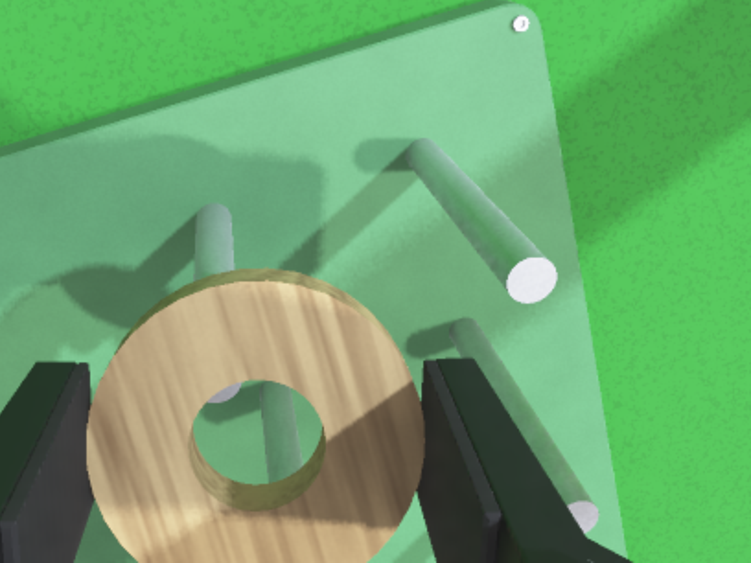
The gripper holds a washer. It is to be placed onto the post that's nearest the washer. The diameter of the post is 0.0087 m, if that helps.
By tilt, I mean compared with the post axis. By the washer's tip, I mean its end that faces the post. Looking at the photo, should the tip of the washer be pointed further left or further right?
It should be pointed further left.

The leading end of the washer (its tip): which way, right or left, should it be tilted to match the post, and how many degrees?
Left, 4°

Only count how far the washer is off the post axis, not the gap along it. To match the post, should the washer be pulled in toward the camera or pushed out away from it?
Pulled in

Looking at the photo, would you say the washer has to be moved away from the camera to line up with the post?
No

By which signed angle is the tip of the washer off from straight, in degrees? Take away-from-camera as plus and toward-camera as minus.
+12°

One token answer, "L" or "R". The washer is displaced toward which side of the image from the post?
R

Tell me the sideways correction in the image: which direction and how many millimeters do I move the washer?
Left, 6.5 mm

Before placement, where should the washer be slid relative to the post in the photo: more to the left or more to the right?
It should be slid more to the left.
